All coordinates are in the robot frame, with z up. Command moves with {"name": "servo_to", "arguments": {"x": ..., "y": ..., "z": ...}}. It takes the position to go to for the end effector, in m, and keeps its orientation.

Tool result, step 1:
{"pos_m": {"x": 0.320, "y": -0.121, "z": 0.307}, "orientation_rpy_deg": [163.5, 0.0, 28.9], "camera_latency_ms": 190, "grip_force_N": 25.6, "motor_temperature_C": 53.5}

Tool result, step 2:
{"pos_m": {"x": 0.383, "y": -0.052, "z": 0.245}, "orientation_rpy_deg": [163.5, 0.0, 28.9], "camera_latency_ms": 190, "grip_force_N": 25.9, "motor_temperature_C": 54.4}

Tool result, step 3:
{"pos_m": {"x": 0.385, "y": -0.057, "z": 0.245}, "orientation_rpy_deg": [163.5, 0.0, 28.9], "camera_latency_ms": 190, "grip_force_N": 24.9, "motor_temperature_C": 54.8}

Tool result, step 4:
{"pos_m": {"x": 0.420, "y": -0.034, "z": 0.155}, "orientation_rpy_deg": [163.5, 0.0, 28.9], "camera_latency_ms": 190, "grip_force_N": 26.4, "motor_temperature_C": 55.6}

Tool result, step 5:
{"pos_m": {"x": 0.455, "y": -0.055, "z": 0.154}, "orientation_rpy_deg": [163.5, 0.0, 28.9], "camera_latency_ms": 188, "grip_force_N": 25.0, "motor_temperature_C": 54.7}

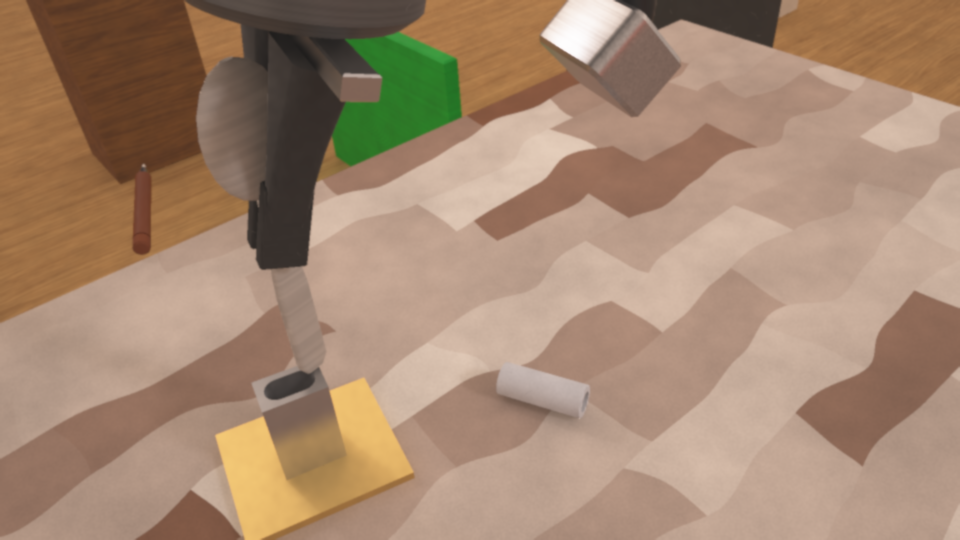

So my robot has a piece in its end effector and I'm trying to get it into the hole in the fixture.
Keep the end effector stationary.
{"name": "servo_to", "arguments": {"x": 0.455, "y": -0.055, "z": 0.154}}
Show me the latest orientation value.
[163.5, 0.0, 28.9]
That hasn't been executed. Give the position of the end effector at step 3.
{"x": 0.385, "y": -0.057, "z": 0.245}
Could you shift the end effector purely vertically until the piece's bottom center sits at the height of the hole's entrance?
{"name": "servo_to", "arguments": {"x": 0.455, "y": -0.055, "z": 0.153}}
